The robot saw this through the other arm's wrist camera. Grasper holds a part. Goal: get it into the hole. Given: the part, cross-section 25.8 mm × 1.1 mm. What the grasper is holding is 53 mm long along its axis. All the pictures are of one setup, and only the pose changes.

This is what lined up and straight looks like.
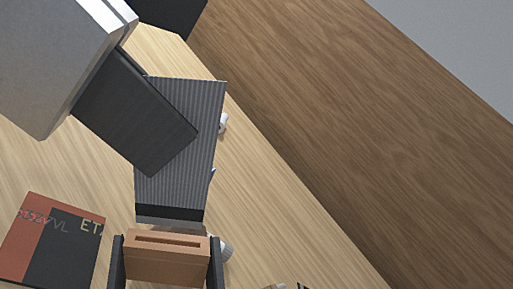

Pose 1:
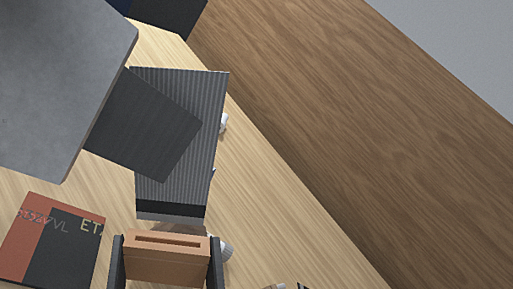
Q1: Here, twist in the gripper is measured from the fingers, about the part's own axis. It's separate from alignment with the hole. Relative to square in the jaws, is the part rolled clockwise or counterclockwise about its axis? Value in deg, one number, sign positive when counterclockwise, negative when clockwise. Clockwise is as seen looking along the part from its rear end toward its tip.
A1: -31
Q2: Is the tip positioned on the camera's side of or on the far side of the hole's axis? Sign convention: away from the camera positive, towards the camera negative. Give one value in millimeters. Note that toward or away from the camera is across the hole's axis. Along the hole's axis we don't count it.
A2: 0
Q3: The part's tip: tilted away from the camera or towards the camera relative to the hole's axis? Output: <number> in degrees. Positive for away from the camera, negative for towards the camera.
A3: 0
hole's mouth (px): (167, 241)
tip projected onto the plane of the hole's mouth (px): (168, 241)

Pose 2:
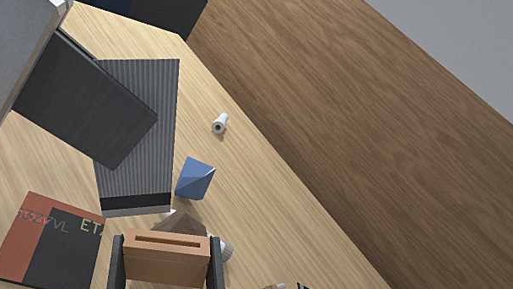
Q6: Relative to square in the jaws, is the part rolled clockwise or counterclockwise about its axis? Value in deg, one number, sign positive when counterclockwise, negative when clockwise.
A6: 0
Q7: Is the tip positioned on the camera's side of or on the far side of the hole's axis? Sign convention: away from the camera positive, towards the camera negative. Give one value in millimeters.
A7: 2
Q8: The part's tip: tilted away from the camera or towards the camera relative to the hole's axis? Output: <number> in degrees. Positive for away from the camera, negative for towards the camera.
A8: 3
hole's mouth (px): (167, 241)
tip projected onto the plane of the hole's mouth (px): (137, 238)

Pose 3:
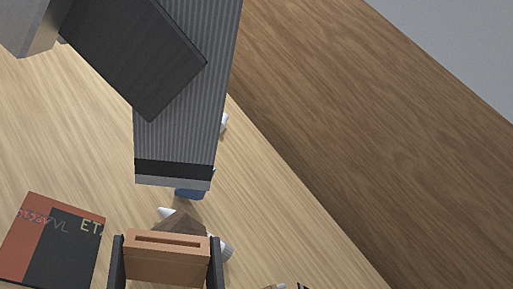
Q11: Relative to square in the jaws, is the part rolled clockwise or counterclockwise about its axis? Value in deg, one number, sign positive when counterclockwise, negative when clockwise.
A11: 7
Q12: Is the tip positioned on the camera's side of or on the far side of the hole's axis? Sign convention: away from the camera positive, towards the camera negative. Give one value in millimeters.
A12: 0
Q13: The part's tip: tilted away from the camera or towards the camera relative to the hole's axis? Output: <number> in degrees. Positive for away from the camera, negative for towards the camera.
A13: 0
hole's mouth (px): (167, 241)
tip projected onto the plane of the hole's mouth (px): (168, 241)

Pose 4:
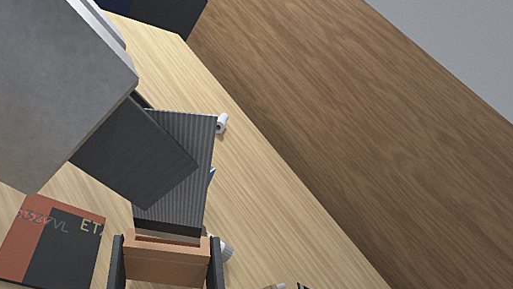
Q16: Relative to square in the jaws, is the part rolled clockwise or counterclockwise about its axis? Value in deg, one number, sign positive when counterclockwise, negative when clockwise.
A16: -24
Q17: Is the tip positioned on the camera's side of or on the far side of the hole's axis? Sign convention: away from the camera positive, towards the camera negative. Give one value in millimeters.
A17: -3
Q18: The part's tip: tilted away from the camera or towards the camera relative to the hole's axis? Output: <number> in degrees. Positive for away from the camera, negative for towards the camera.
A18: 8
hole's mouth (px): (167, 241)
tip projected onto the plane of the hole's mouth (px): (166, 246)

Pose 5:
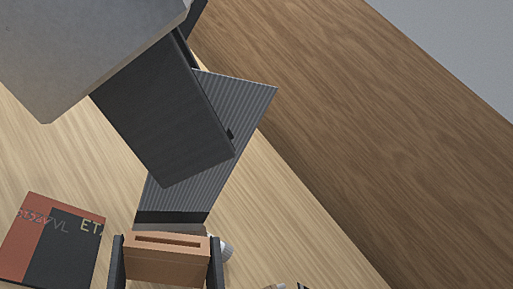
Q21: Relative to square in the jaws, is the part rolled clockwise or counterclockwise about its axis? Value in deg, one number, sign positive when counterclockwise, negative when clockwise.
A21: 21
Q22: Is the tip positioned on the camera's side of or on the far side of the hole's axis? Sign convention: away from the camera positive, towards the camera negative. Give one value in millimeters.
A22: -8
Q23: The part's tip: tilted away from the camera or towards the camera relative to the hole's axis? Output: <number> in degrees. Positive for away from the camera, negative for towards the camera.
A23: 3
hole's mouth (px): (167, 241)
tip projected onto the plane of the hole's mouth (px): (165, 255)

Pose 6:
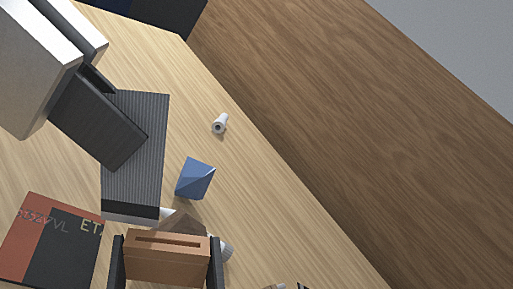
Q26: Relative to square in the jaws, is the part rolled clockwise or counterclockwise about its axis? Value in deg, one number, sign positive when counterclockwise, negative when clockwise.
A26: 0
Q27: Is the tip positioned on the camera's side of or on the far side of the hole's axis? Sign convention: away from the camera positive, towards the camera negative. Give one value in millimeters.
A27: 11
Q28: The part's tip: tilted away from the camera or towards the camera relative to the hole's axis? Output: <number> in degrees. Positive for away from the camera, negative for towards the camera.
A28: -15
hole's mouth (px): (167, 241)
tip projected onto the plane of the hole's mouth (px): (129, 223)
